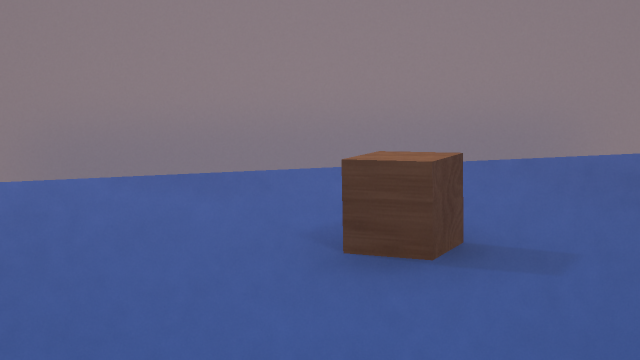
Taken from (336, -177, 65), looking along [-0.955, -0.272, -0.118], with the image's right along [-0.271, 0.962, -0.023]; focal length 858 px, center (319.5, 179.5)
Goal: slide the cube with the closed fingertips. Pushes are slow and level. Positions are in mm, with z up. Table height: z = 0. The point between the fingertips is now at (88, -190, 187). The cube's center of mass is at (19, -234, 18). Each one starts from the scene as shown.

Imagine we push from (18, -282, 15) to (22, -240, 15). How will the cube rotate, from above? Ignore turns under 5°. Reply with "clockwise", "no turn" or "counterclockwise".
counterclockwise

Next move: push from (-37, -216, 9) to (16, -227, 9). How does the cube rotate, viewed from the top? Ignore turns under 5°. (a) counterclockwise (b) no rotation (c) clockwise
c

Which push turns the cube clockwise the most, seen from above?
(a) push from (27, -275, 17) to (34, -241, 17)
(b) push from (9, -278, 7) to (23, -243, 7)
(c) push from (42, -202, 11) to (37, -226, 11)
(c)

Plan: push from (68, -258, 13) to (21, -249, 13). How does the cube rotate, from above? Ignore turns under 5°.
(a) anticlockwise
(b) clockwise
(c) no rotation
b

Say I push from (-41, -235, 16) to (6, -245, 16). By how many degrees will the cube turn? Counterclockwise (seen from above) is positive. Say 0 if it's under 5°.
33

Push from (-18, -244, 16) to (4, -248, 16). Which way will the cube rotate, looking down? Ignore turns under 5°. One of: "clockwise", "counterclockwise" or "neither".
counterclockwise
